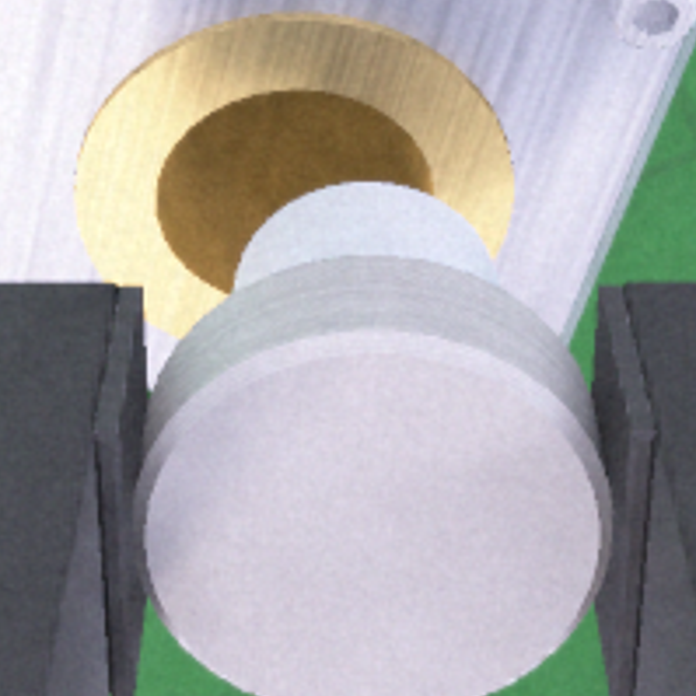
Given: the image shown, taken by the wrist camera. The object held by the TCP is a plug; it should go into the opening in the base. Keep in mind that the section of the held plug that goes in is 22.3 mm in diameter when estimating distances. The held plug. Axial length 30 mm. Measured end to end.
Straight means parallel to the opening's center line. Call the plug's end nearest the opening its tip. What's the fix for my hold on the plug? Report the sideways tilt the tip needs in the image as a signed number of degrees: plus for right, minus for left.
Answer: -2°
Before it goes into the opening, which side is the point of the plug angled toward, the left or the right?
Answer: It's angled toward the right.
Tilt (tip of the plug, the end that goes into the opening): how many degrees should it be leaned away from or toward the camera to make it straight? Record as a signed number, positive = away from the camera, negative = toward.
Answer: -10°
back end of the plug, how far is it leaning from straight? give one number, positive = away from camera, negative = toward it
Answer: -10°
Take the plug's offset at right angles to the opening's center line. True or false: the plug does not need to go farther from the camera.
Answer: False
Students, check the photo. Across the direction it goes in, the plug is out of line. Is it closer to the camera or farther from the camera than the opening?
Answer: Closer
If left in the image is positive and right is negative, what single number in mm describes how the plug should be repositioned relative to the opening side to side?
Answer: +5.2 mm
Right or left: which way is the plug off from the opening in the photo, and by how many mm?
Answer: Right, 5.2 mm
